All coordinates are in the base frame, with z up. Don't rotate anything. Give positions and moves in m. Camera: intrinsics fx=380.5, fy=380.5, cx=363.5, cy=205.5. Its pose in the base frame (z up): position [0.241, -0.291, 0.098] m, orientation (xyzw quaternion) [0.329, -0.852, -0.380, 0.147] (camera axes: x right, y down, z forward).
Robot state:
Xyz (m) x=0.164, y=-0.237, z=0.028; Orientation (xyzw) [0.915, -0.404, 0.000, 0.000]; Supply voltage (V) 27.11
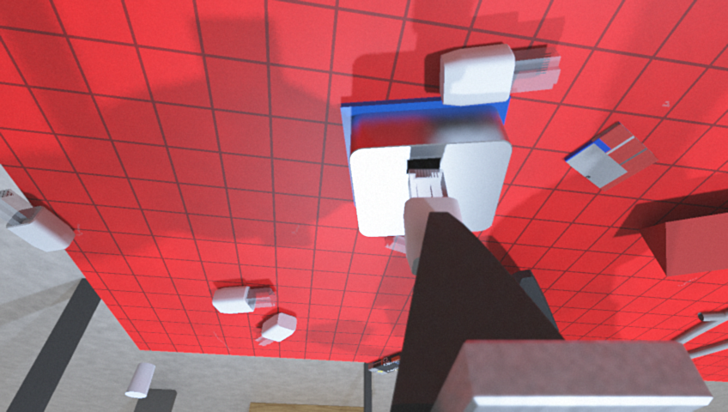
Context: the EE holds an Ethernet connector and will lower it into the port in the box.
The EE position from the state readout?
x=0.164, y=-0.237, z=0.028
